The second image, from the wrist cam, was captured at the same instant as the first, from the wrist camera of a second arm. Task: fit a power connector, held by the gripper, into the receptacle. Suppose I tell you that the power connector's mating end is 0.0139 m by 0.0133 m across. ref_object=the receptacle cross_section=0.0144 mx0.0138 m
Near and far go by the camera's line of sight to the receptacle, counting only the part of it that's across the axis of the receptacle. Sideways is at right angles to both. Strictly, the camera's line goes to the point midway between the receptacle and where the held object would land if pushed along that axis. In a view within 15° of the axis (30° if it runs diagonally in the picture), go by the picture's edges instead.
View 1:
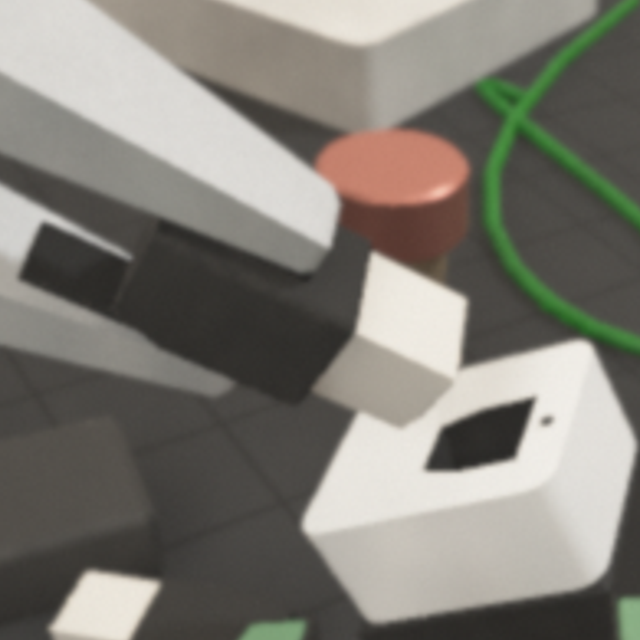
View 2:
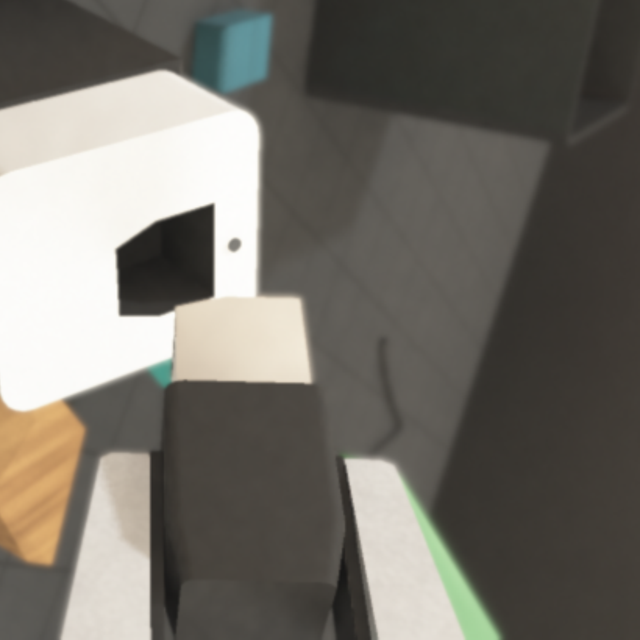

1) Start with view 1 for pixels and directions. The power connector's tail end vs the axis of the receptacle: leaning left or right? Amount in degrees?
Left, 34 degrees
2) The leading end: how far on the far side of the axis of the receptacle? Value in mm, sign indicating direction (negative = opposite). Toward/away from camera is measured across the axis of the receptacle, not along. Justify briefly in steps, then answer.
View 1: leading end at x=433, y=371, receptacle at x=478, y=437
View 2: leading end at x=232, y=334, receptacle at x=167, y=266
Let g be the gap along the axis, d the offset away from view 1's camera, and s the offset to the right in view 1
s ≈ -0.9 mm
In view 1 it looks 9.7 mm out along the axis: 0.87 g + 0.49 d = 9.7
In view 2 it looks 10.9 mm out along the axis: 0.67 g - 0.72 d + 0.14 s = 10.9
Solving: g = 13.0 mm, d = -3.2 mm
Answer: -3.2
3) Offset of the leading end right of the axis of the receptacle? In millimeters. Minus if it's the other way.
-0.9
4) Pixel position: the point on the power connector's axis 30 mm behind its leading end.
x=197, y=261
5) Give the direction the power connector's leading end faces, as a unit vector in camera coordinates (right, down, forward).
[0.82, 0.36, 0.45]
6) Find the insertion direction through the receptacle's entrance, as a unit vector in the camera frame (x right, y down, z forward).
[0.37, 0.73, 0.57]
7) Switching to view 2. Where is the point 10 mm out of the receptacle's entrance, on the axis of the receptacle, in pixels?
x=212, y=302
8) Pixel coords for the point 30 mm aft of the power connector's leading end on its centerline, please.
x=248, y=561
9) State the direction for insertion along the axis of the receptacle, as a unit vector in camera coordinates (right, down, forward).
[-0.51, -0.42, 0.75]
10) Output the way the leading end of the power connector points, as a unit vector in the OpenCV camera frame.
[0.01, -0.69, 0.72]
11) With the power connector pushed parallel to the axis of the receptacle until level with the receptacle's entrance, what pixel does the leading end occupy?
x=173, y=287
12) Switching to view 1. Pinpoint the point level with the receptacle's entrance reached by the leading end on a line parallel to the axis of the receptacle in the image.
x=478, y=451
